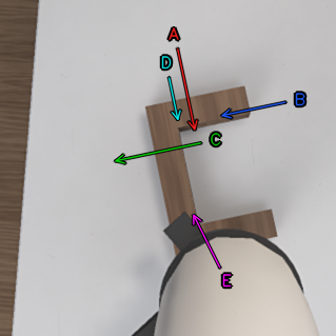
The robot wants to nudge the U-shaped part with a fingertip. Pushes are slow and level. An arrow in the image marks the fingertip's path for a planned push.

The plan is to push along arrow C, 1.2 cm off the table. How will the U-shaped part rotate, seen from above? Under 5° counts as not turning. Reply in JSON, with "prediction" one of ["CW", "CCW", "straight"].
{"prediction": "CCW"}
